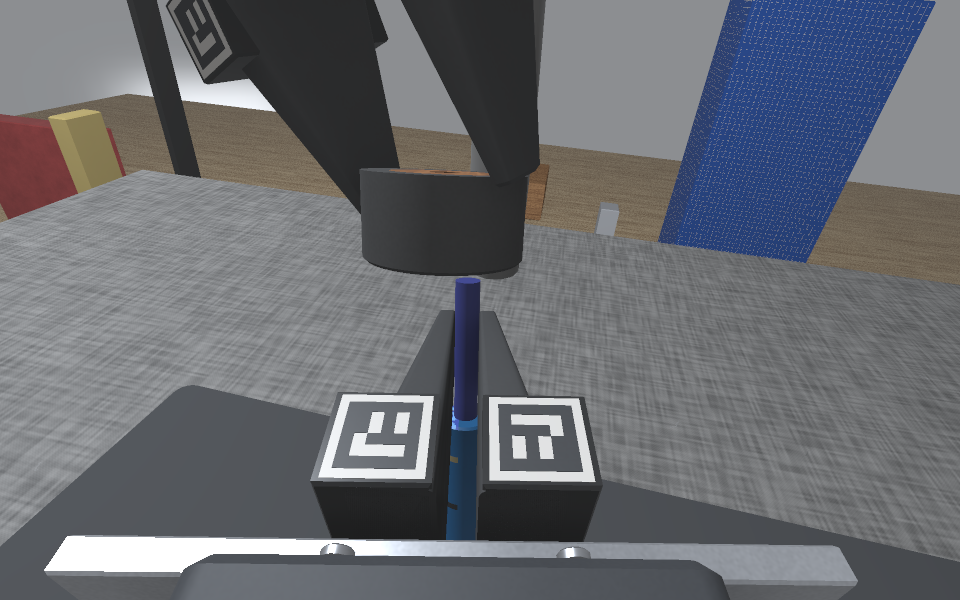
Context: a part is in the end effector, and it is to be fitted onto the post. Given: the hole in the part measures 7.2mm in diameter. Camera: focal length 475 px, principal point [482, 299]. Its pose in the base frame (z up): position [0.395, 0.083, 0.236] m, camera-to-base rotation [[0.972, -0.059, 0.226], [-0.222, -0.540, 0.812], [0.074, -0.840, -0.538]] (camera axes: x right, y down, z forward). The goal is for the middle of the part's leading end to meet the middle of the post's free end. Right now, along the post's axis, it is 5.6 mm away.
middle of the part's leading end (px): [443, 257]
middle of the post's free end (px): [467, 280]
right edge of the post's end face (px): [480, 280]
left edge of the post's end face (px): [455, 280]
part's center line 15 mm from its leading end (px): [444, 194]
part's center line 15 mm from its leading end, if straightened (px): [443, 194]
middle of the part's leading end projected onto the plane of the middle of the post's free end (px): [443, 280]
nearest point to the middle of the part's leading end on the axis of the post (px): [468, 258]
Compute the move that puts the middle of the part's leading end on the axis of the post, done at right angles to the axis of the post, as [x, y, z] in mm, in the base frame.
[5.9, -1.1, 0.2]
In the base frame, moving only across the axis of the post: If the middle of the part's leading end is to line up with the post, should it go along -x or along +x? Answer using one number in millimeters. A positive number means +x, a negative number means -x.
+5.9
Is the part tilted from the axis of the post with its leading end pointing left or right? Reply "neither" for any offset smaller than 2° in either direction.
neither
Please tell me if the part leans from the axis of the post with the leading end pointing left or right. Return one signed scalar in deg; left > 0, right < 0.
+1
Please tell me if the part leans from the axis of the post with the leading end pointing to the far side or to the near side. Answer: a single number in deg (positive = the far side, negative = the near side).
+1
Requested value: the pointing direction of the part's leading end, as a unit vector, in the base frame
[-0.03, -0.27, -0.96]
